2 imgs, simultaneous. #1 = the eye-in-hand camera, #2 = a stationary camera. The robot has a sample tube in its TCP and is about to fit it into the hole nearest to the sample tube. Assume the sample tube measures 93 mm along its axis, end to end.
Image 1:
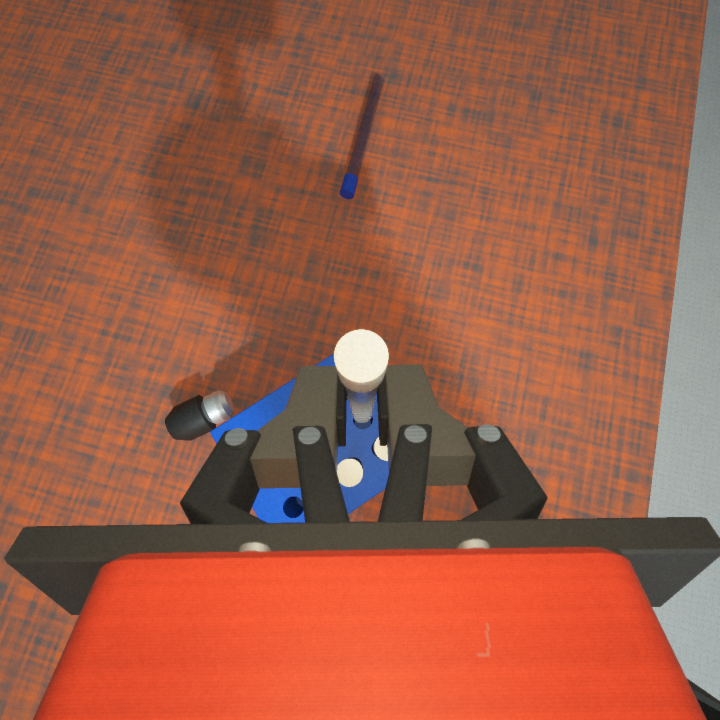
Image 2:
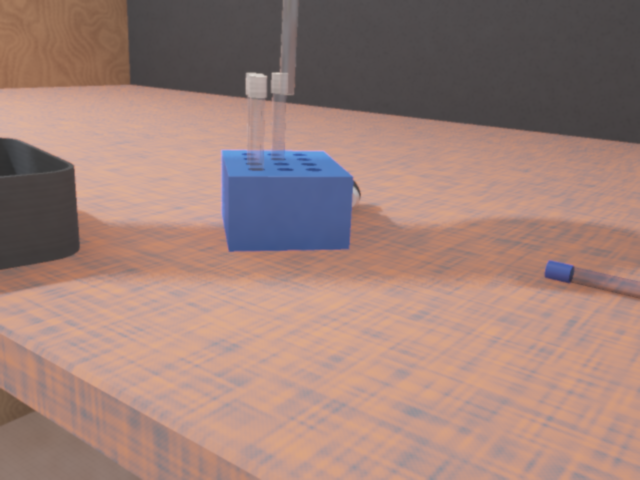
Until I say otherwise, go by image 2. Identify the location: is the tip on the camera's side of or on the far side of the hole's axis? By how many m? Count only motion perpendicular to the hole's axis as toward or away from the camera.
far side, 0.0006 m
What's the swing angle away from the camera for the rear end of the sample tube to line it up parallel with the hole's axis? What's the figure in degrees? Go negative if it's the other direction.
+1
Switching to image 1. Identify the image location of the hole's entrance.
[362, 419]
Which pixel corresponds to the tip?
[362, 413]
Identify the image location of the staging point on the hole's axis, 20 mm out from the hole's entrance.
[362, 415]
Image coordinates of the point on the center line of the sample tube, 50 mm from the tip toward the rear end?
[361, 393]
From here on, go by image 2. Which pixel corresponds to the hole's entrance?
[285, 169]
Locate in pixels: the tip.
[286, 94]
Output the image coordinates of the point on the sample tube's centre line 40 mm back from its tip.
[290, 18]
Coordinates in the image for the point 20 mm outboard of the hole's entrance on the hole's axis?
[286, 134]
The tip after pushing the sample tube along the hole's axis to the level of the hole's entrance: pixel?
[284, 169]
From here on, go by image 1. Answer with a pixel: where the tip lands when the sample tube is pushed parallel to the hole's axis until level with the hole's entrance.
[362, 420]
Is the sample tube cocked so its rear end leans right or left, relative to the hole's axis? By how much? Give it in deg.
0°
